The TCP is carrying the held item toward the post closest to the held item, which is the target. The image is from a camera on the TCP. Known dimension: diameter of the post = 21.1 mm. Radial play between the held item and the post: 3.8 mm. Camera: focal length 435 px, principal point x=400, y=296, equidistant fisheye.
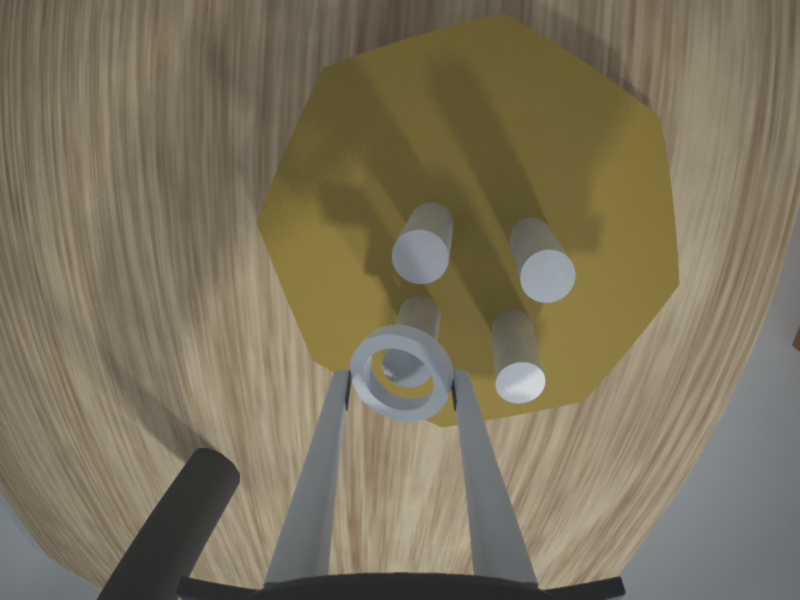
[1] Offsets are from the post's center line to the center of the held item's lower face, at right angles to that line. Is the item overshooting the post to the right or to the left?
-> left

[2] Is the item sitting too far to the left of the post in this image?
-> Yes

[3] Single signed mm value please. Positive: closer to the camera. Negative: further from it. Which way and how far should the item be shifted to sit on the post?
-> -3

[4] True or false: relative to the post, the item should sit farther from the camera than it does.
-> True

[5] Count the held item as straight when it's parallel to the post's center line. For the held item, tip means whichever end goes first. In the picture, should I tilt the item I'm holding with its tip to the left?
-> Yes

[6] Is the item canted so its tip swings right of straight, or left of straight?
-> Right

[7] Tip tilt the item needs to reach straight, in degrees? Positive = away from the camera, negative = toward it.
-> +2°
